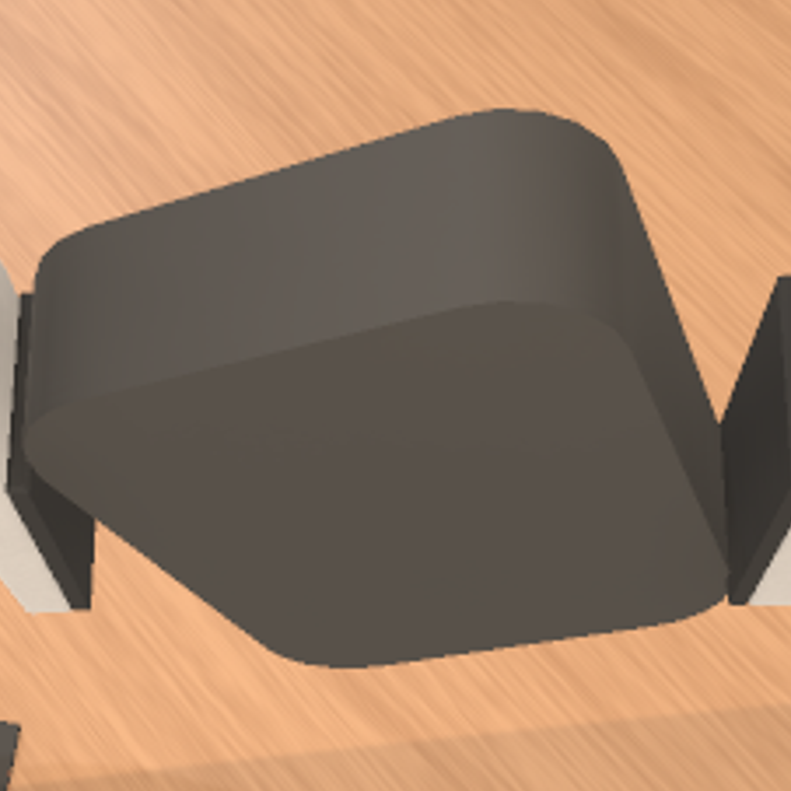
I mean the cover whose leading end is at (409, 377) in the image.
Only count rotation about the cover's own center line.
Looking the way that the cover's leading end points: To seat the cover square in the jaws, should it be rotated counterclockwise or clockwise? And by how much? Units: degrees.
Clockwise, 21°
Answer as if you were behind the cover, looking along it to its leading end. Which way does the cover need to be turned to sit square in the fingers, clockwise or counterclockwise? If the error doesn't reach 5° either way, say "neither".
Clockwise
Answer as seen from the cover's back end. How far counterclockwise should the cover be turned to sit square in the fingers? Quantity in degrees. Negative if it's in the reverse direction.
-21
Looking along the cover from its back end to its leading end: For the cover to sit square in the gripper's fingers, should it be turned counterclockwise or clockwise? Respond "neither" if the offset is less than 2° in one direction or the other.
Clockwise
